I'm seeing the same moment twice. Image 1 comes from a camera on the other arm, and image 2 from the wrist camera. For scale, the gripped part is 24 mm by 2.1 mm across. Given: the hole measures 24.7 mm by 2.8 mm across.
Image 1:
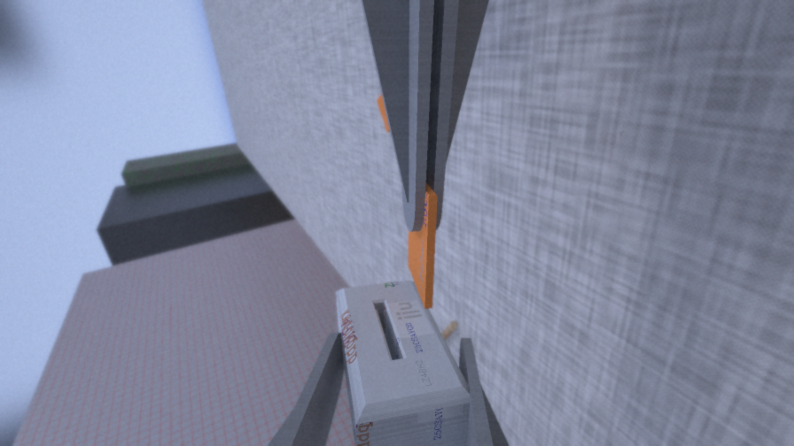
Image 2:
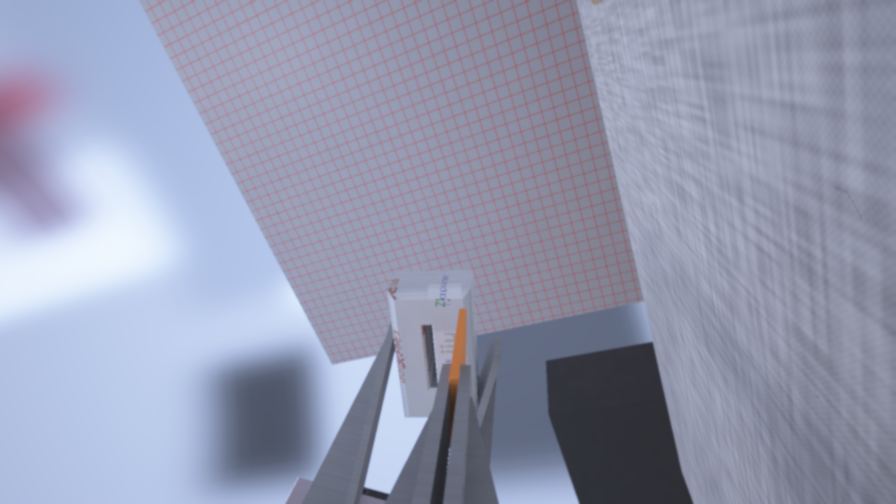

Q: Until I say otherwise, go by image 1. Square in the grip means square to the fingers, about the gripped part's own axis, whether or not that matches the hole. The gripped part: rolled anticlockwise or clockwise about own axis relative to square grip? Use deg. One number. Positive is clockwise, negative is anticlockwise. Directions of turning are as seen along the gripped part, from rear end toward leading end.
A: 0
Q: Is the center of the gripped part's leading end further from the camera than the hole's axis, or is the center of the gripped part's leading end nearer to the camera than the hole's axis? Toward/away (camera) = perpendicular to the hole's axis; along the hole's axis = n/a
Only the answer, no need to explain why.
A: Further
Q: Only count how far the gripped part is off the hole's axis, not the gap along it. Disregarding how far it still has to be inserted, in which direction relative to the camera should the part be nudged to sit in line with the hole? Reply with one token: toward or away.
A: toward
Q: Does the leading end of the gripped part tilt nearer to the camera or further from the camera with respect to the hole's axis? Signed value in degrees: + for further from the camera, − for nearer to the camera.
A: 0
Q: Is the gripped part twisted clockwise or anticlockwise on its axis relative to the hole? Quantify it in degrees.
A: 4° clockwise
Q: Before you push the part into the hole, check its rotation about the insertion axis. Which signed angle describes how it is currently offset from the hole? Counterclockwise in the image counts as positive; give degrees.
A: -4°
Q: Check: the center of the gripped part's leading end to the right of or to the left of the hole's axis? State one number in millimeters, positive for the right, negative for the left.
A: 9
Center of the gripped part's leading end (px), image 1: (419, 285)
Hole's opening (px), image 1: (387, 326)
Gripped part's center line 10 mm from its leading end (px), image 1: (419, 255)
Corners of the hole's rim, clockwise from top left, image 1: (374, 301), (383, 300), (403, 356), (392, 358)
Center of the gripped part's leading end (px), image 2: (462, 342)
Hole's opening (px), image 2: (430, 358)
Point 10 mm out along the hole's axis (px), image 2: (426, 378)
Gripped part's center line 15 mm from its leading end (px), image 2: (459, 373)
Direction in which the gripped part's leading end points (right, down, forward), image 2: [0.10, -0.37, 0.92]
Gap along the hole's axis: 5 mm
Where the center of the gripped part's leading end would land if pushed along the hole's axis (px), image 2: (463, 332)
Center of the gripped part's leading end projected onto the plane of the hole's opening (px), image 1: (418, 300)
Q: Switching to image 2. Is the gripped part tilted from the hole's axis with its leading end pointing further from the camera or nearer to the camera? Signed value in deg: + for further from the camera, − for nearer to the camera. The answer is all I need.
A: 0
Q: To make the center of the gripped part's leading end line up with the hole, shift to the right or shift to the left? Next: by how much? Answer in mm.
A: 9 mm left
